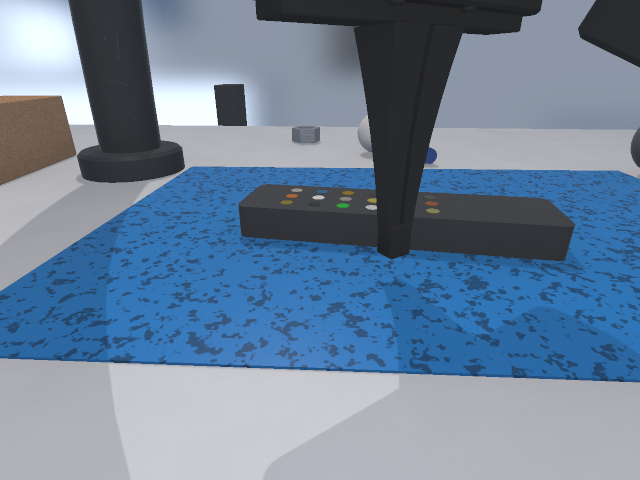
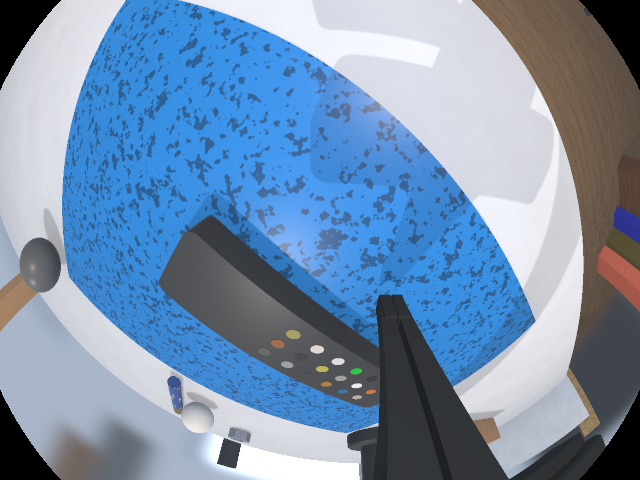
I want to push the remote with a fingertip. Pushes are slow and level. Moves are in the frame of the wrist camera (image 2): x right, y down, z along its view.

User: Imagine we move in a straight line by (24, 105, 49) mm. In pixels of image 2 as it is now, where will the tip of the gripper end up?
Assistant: (386, 400)

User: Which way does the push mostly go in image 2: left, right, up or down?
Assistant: down

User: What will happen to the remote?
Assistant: It slides, and turns clockwise by about 15° (seen from above).
